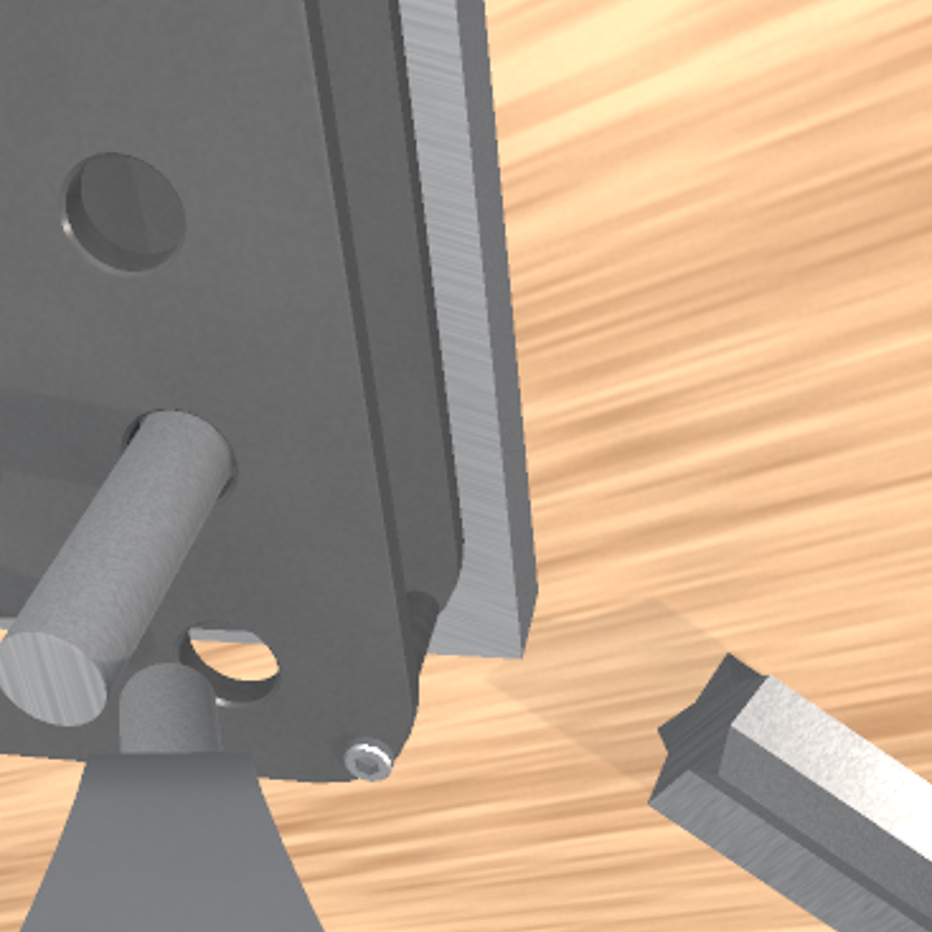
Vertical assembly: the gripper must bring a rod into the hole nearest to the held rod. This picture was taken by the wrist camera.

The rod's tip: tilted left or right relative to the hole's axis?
Left

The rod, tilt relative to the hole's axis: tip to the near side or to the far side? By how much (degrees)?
18° to the far side

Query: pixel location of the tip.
(167, 704)

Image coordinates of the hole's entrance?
(226, 665)

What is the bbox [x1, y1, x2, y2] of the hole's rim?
[177, 624, 276, 705]

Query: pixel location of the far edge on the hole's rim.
(210, 698)

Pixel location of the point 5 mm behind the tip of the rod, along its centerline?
(169, 730)

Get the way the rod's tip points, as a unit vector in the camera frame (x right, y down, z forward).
[-0.05, -0.43, 0.90]

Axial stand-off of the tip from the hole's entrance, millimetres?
8.3 mm

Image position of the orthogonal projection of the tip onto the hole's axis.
(203, 716)

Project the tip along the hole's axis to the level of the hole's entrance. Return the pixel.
(192, 654)
